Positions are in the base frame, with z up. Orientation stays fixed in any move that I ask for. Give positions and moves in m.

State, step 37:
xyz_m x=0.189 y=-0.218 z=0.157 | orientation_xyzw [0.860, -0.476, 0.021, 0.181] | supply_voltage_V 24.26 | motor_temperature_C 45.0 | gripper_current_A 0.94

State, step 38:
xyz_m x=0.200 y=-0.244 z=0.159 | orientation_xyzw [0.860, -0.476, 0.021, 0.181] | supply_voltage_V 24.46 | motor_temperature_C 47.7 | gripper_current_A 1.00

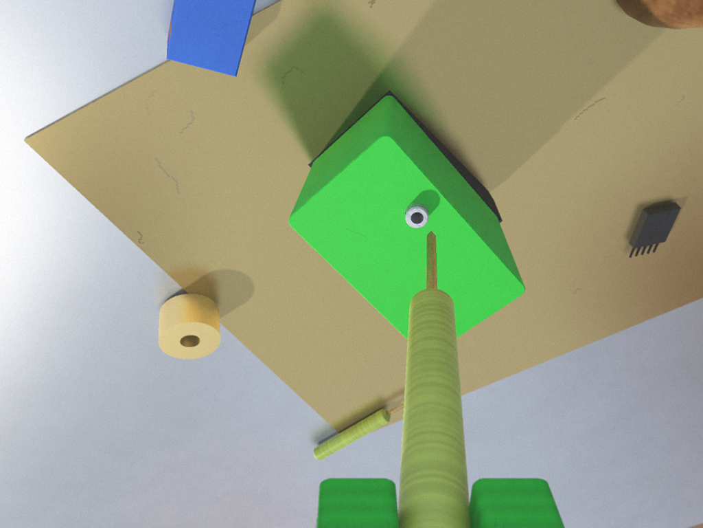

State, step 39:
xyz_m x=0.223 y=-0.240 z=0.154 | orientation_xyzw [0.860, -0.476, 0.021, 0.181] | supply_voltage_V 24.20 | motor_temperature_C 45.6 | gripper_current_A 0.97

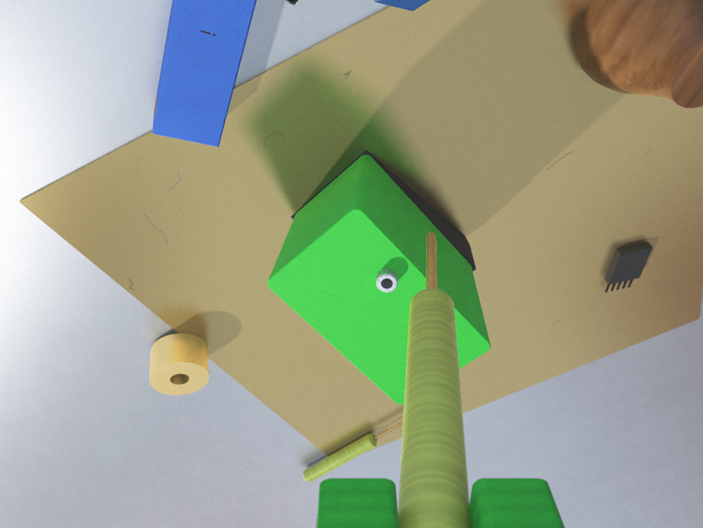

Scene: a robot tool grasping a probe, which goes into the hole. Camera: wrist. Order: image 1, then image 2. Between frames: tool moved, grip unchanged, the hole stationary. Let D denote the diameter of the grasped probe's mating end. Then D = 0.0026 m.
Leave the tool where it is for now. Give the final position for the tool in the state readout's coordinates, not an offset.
x=0.223 y=-0.240 z=0.154
